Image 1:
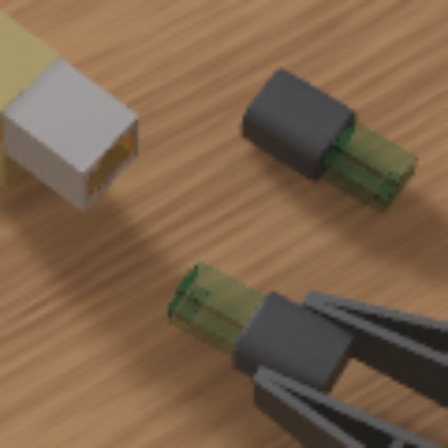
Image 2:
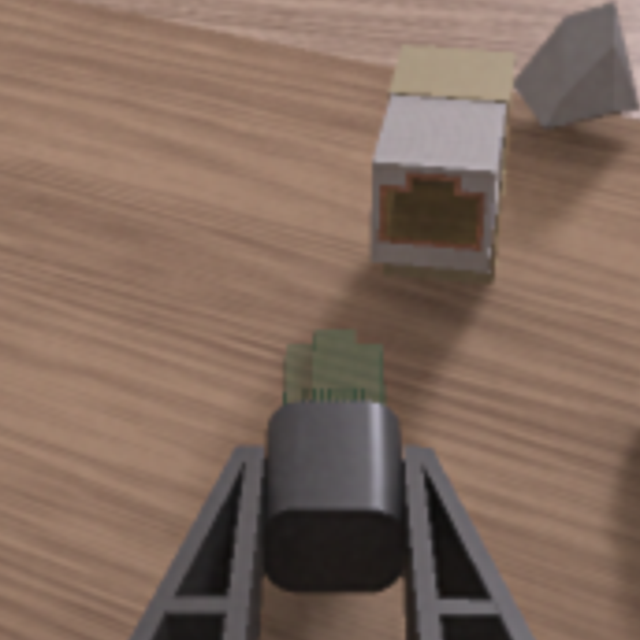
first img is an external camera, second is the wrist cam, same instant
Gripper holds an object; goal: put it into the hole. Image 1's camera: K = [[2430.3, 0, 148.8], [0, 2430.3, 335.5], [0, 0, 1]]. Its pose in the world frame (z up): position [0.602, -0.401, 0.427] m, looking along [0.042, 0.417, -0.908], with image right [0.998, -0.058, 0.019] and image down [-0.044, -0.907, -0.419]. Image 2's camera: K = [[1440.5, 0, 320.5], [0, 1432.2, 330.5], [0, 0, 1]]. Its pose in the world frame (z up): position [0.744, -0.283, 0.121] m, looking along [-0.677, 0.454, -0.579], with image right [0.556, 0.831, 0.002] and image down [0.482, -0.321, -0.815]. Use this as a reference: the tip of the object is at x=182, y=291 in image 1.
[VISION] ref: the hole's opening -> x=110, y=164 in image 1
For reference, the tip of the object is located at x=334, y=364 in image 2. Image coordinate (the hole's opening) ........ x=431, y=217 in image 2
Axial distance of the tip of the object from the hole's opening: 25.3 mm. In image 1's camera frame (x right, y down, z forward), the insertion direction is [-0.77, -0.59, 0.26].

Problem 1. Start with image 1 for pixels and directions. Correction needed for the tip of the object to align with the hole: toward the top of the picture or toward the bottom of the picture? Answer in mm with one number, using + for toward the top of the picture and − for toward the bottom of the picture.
+11
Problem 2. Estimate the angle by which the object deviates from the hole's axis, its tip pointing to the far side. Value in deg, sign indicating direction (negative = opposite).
-3
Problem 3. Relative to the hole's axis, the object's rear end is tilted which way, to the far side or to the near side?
far side
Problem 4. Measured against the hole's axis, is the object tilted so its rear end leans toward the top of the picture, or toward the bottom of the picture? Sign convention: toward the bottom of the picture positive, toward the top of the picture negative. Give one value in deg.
-8
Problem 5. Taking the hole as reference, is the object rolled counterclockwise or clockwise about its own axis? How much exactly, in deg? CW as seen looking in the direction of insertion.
0°
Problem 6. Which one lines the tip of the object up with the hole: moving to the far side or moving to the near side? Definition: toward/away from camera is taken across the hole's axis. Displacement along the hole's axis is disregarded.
near side
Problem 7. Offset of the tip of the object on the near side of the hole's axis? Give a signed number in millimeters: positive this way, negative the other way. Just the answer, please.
-3
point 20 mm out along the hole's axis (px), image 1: x=192, y=225
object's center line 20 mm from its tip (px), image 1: x=274, y=341
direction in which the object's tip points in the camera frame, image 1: [-0.86, -0.47, 0.21]
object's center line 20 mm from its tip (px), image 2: x=333, y=470
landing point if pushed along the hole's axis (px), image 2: x=363, y=255
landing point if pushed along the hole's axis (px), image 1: x=80, y=213
